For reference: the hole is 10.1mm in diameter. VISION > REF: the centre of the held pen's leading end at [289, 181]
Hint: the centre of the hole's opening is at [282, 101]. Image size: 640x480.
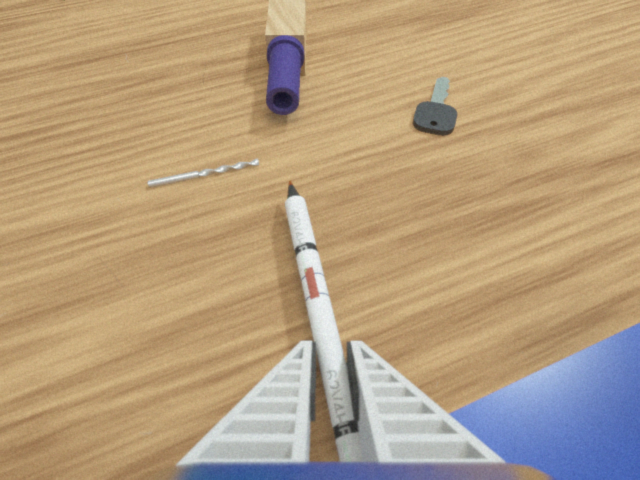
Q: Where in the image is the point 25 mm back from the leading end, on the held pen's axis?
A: [299, 224]
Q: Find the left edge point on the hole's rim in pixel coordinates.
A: [272, 100]
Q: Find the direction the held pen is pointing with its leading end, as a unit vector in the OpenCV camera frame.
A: [-0.20, -0.78, 0.59]
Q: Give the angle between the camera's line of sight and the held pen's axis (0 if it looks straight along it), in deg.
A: 45
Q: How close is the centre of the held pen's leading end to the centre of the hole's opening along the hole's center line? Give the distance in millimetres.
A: 50.0 mm
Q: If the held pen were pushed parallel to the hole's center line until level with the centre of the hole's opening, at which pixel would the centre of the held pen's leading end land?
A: [293, 108]
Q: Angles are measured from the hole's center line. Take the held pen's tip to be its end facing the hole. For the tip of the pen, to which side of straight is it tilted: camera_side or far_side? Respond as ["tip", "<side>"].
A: ["tip", "far_side"]
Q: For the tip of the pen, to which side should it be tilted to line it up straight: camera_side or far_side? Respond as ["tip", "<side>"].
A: ["tip", "camera_side"]
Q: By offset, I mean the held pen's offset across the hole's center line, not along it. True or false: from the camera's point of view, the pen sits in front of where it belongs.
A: False
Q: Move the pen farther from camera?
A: No
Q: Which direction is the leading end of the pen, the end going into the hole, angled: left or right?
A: left
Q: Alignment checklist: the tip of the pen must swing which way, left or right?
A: right
